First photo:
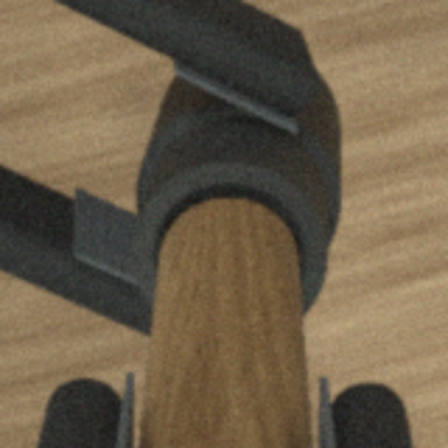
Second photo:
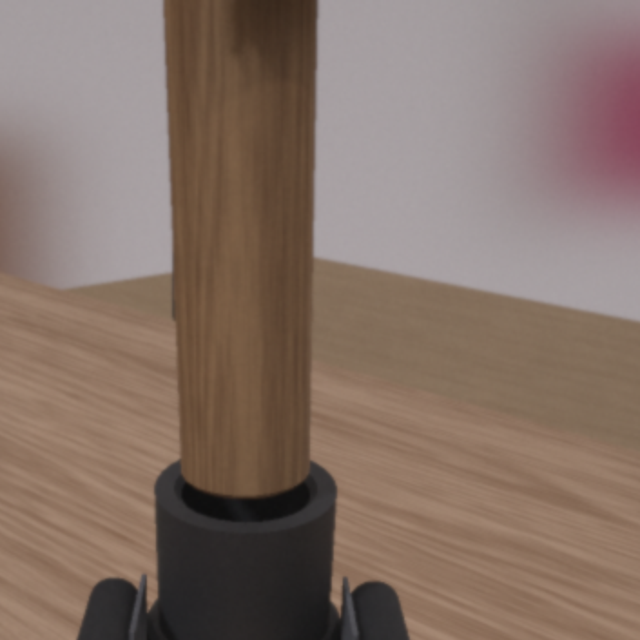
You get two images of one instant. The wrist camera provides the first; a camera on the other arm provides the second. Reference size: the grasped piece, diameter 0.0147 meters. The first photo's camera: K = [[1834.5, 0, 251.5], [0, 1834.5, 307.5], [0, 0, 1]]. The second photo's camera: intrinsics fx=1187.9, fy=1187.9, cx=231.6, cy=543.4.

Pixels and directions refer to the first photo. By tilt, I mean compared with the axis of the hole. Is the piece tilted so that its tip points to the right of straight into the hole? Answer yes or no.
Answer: no
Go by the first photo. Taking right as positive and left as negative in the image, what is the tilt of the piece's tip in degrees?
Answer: -3°
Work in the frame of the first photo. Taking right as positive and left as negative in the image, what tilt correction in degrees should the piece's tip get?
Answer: 3°
